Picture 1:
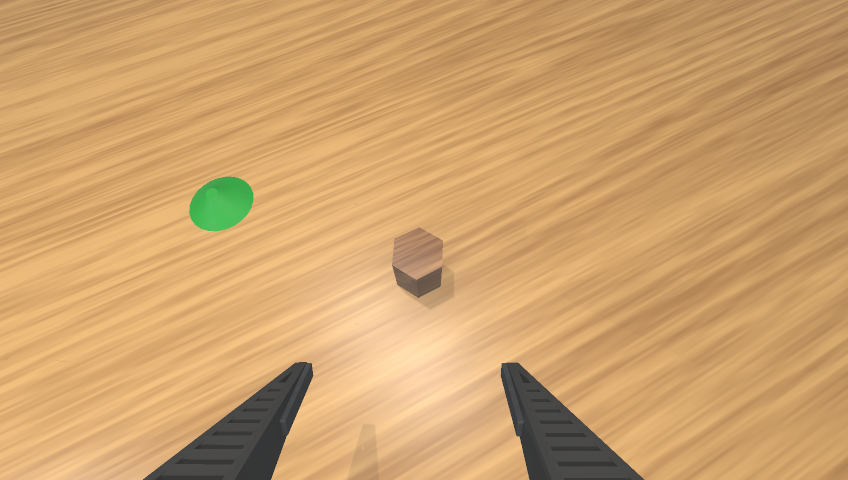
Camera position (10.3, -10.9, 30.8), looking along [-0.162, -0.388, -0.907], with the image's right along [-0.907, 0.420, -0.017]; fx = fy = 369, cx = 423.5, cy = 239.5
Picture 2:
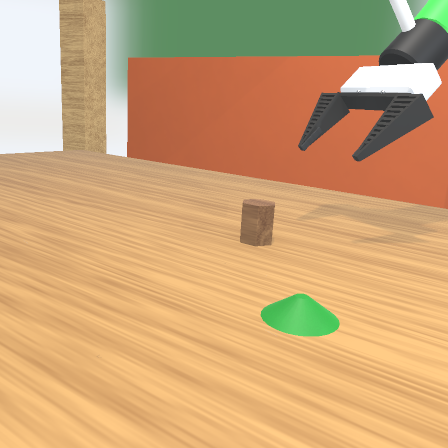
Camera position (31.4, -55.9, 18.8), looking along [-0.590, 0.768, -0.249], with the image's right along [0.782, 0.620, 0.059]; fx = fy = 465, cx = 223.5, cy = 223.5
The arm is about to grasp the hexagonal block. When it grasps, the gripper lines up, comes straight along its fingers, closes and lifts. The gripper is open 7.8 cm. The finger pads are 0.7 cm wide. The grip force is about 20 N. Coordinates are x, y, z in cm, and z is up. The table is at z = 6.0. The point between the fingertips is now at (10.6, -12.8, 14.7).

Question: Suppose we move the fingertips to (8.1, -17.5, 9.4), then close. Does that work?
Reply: No.

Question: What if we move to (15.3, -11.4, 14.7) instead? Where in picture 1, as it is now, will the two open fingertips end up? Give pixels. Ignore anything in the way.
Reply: (204, 459) and (409, 460)

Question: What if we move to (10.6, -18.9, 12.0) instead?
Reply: (293, 267) and (436, 267)

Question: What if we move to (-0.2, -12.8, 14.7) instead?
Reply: (534, 265) and (704, 265)

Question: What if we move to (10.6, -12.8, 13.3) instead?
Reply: (321, 371) and (495, 372)

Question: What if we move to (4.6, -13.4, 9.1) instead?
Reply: (434, 322) and (569, 322)

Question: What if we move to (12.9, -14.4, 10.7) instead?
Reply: (282, 365) and (432, 366)

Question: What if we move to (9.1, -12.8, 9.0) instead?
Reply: (367, 367) and (506, 367)

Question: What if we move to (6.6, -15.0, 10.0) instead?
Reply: (391, 309) and (528, 308)
